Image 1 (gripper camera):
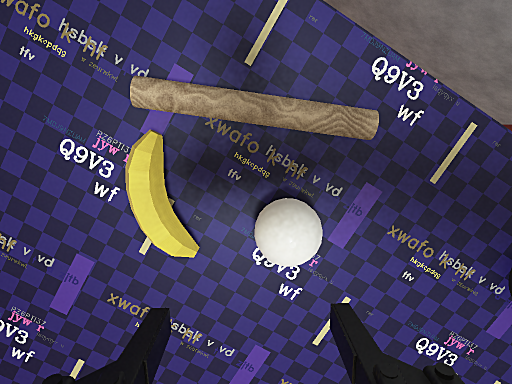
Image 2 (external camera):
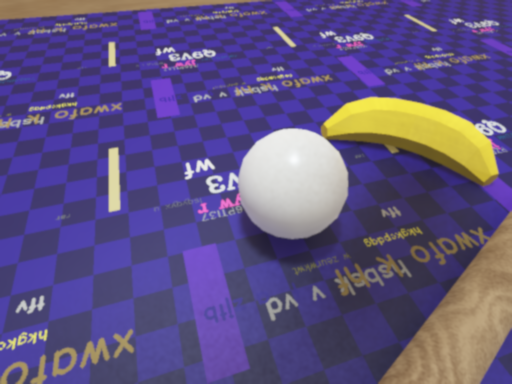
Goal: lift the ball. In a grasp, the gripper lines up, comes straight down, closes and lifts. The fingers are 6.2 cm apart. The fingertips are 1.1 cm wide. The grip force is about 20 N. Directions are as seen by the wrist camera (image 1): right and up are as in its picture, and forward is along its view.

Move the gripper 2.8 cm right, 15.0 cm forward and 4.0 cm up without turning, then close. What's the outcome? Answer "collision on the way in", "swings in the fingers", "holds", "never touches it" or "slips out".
slips out

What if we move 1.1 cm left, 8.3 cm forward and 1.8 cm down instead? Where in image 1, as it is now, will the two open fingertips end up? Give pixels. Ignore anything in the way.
[189, 294] and [283, 292]

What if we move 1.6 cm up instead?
[170, 278] and [329, 274]

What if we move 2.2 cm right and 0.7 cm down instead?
[226, 338] and [385, 333]

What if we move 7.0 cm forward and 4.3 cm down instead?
[202, 342] and [303, 339]

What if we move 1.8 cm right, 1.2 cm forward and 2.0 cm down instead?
[221, 354] and [366, 350]

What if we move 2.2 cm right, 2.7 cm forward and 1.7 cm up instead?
[232, 260] and [362, 256]
